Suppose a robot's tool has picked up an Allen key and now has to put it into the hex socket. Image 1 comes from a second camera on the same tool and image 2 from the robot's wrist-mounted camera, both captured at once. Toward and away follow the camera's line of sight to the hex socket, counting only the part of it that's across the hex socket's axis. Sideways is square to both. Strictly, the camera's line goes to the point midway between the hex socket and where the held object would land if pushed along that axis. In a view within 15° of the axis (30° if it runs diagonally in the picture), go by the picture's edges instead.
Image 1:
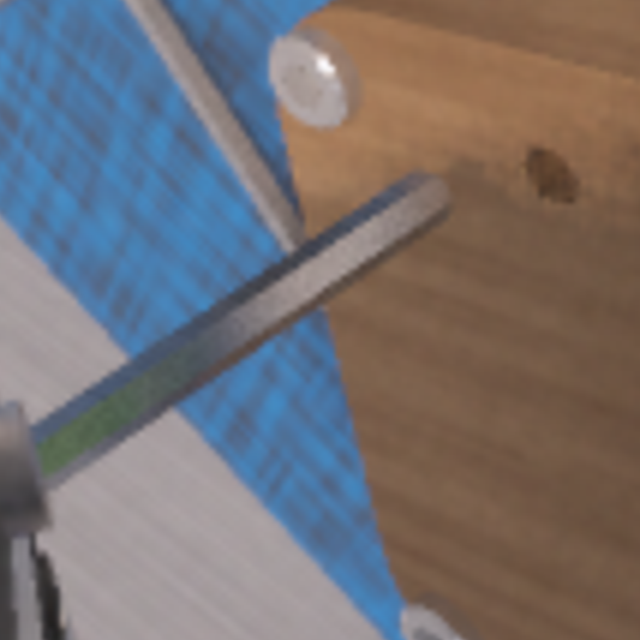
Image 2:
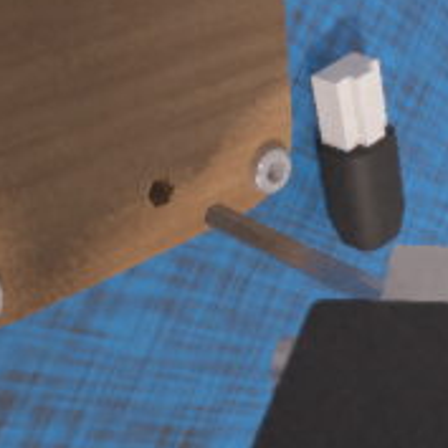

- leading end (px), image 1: [434, 192]
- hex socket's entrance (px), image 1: [549, 176]
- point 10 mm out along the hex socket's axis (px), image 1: [434, 260]
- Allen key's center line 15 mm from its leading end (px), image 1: [251, 316]
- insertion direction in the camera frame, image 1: [0.78, -0.49, 0.39]
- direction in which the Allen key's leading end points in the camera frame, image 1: [0.79, -0.46, 0.42]
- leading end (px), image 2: [213, 214]
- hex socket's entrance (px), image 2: [161, 192]
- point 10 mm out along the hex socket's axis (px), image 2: [214, 215]
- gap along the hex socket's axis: 7 mm
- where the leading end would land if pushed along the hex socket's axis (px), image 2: [179, 199]
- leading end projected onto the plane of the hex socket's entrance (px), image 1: [511, 137]
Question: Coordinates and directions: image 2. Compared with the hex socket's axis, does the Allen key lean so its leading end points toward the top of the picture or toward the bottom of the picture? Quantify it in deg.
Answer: 2° up
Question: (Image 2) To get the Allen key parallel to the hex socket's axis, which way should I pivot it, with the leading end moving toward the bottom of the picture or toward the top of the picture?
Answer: down
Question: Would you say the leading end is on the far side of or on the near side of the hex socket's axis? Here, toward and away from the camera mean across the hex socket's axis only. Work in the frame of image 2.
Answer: far side
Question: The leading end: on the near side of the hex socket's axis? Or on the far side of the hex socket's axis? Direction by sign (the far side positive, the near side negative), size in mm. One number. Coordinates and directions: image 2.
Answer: +3
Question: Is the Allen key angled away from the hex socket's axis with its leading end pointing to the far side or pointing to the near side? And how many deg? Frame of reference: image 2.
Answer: 1° to the near side
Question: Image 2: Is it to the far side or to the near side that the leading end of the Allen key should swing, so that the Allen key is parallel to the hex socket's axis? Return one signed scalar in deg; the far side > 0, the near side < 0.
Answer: +1
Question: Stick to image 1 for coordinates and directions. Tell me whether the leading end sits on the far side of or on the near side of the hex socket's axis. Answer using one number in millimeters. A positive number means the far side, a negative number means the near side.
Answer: +1
